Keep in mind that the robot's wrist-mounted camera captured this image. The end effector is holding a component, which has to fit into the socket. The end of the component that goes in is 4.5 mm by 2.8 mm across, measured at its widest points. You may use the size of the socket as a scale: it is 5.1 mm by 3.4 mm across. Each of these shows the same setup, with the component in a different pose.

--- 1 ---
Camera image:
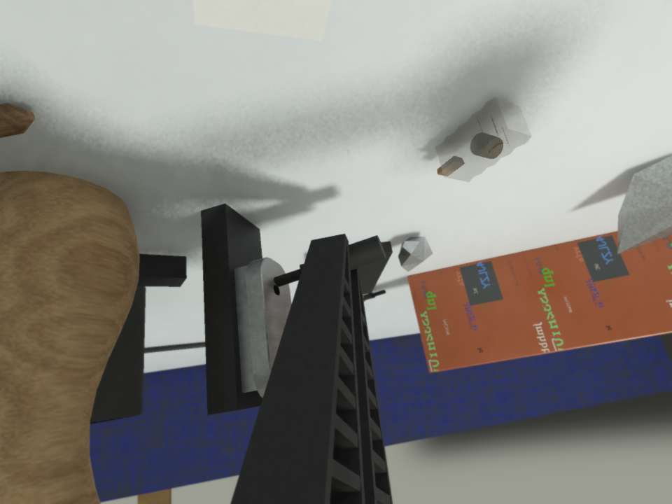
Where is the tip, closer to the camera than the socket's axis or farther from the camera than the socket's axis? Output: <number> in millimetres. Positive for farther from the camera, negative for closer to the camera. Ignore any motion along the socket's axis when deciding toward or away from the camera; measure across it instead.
+0.8
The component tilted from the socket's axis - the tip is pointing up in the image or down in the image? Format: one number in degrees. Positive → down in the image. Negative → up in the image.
+5
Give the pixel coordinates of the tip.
[276, 282]
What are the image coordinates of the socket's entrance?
[276, 290]

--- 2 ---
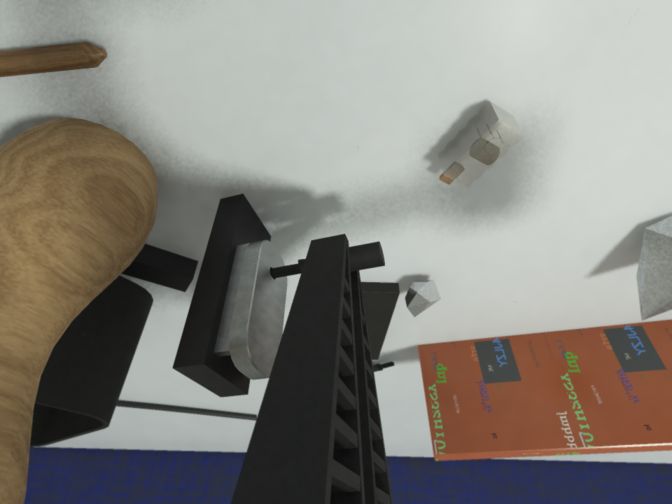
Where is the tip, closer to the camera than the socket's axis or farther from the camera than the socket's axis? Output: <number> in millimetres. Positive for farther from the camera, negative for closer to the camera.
0.0
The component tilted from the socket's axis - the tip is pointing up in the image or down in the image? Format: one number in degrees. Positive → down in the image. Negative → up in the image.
0
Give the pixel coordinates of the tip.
[273, 273]
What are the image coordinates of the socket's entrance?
[272, 273]

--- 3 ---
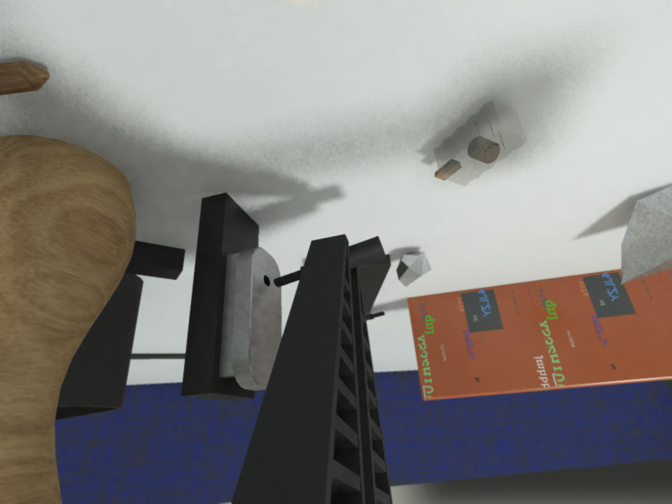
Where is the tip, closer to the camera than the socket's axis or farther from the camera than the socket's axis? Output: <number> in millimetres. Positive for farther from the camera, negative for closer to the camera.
+1.0
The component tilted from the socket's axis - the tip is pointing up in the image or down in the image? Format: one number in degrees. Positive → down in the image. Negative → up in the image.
+9
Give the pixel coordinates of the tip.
[276, 283]
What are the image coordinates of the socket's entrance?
[266, 280]
